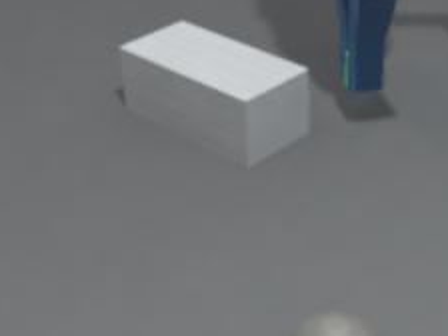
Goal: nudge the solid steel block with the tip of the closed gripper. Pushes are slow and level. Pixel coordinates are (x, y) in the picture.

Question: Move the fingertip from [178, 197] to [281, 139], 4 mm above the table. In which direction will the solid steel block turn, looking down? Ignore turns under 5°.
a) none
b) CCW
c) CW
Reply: b
